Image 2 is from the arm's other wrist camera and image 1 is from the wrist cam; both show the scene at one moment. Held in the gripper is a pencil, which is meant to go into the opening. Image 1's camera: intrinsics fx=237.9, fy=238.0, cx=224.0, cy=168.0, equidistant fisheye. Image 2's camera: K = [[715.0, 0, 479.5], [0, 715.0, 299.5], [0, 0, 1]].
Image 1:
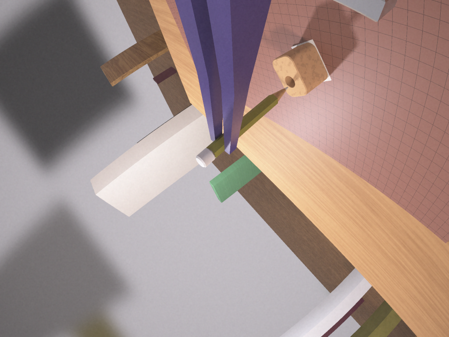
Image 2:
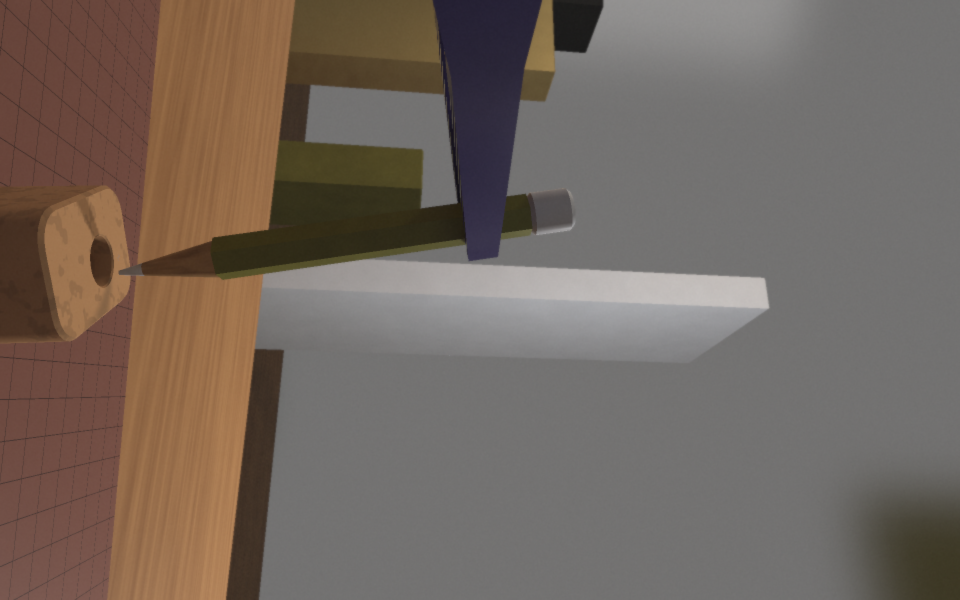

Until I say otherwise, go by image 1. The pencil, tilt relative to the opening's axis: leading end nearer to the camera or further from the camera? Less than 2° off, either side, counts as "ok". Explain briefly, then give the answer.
If it were straight, the pencil would be seen about 52° from end-on
It's seen about 46° from end-on
Its tail end leans 52 - 46 = 6° nearer to the camera, so its leading end points further from the camera
So: further

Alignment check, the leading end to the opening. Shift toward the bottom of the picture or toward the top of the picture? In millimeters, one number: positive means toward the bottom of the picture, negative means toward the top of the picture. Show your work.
Leading end at (287,87), opening at (289,81)
Gap along the axis ≈ 1.4 mm
Pushed straight in, it lands at (289,86)
Its miss has a component of 3.3 px toward the bottom of the picture
Scale that way ≈ 1.19 px/mm
Offset = 3.3 / 1.19 = 2.8 mm
So: -2.8

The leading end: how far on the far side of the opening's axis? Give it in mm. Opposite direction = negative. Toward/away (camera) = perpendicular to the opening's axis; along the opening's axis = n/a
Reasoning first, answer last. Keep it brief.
Image 1: leading end at (287,87), opening at (289,81)
Image 2: leading end at (119,272), opening at (102,261)
Let g be the gap along the axis, d the offset away from image 1's camera, and s the offset downward in image 1
s ≈ 2.7 mm
In image 1 it looks 4.0 mm out along the axis: 0.78 g + 0.63 d - 0.01 s = 4.0
In image 2 it looks 2.6 mm across the axis (down is positive): 0.87 d - 0.49 s = 2.6
Solving: g = 1.5 mm, d = 4.5 mm
So: 4.5

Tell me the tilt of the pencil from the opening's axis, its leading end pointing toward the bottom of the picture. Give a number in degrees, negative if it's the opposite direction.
-3
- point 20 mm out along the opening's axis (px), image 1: (273,92)
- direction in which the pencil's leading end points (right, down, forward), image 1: [0.69, -0.64, 0.33]
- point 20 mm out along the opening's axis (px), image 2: (199,259)
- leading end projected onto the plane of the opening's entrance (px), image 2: (112,273)

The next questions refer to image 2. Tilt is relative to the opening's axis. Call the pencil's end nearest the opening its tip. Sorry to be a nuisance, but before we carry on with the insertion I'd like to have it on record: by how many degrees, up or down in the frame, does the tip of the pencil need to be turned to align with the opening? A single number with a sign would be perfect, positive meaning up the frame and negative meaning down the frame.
+7°
